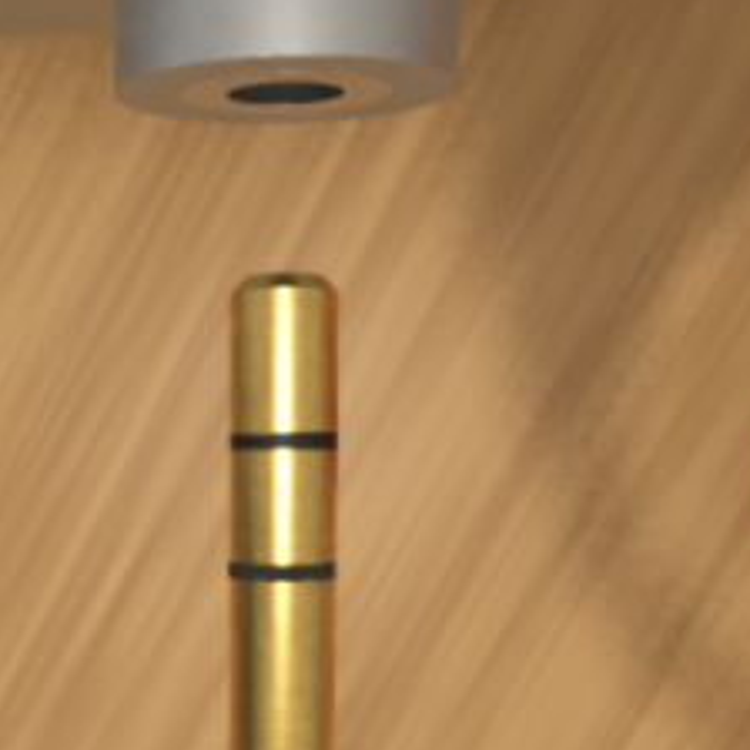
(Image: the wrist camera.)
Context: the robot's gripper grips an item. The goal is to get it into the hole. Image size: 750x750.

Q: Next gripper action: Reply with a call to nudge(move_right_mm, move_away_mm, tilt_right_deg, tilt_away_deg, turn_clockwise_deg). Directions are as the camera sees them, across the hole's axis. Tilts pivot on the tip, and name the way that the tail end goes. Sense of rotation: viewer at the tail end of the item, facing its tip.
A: nudge(0.0, -0.1, 0, 0, 0)
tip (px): [284, 276]
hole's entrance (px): [285, 93]
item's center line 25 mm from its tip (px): [281, 702]
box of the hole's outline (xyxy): [226, 80, 344, 104]
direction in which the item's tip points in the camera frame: [-0.01, -0.99, -0.12]
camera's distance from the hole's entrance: 9.9 cm
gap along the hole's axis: 10.3 mm
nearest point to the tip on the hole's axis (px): [284, 276]
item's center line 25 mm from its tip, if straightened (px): [282, 701]
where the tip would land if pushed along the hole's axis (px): [284, 93]
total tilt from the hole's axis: 0°
